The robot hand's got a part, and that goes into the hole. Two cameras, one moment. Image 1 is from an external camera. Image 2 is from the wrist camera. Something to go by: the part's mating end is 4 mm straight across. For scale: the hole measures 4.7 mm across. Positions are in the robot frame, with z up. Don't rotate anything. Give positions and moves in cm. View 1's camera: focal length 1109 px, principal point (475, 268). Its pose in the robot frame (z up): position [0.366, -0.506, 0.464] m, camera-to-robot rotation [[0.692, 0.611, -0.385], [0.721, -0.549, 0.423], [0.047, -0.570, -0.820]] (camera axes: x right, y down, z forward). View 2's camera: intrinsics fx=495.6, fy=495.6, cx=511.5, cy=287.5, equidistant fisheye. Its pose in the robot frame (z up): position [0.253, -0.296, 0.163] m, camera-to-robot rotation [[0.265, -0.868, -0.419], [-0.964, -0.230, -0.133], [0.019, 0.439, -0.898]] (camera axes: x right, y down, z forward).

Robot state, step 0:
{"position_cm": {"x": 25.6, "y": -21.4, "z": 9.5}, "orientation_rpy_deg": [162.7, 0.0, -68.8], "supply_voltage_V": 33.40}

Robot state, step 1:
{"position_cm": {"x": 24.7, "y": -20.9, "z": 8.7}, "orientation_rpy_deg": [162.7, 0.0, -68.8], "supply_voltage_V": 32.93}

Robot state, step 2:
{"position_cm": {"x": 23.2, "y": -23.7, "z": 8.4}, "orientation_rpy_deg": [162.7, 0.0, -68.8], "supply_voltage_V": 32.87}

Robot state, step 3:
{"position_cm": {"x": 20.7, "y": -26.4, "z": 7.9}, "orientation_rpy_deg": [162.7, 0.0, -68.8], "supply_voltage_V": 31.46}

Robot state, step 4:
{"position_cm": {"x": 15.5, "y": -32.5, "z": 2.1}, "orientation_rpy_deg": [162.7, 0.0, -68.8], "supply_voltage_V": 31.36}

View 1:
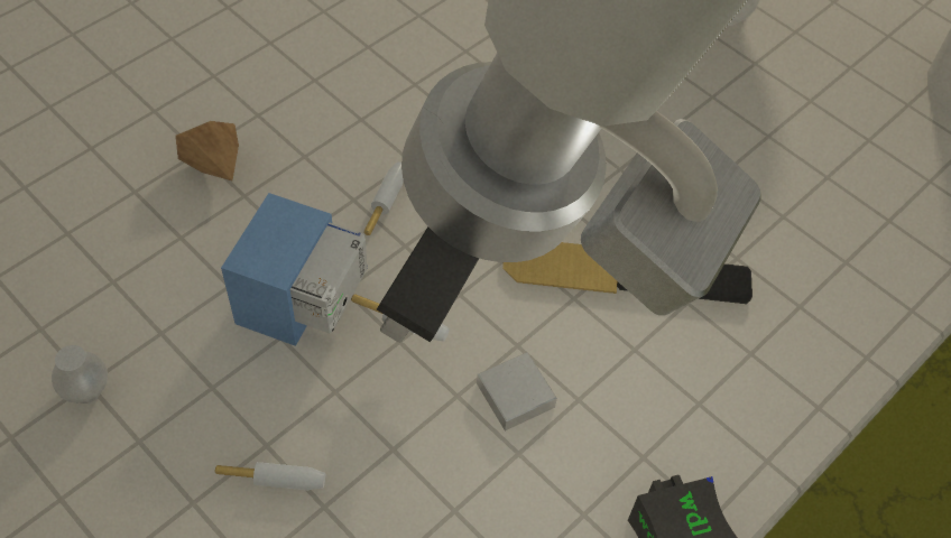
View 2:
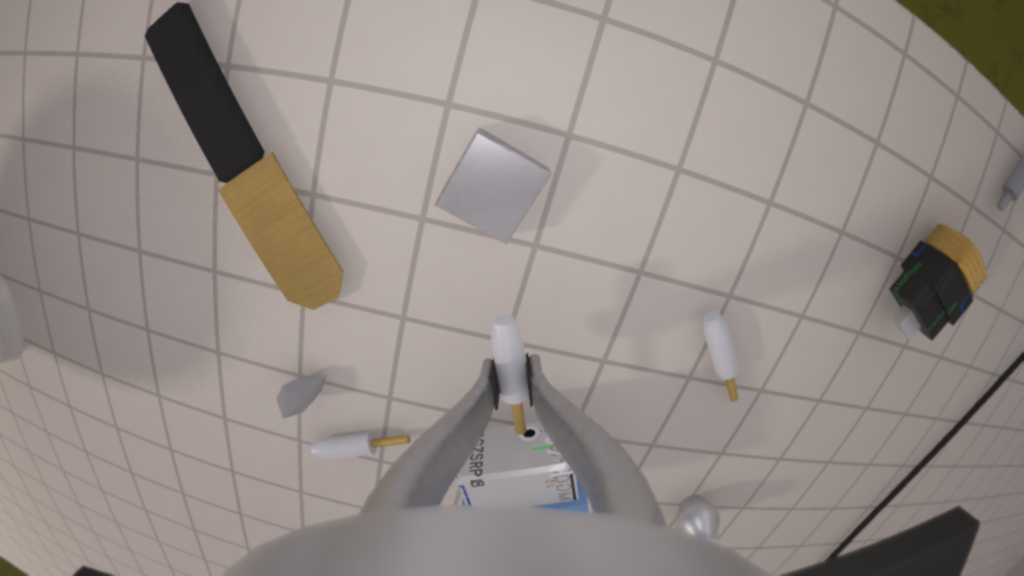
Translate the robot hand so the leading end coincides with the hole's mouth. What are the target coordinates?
{"x": 15.4, "y": -32.9, "z": 1.9}
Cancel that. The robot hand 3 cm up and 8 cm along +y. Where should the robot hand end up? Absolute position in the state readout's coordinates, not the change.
{"x": 15.5, "y": -24.5, "z": 5.1}
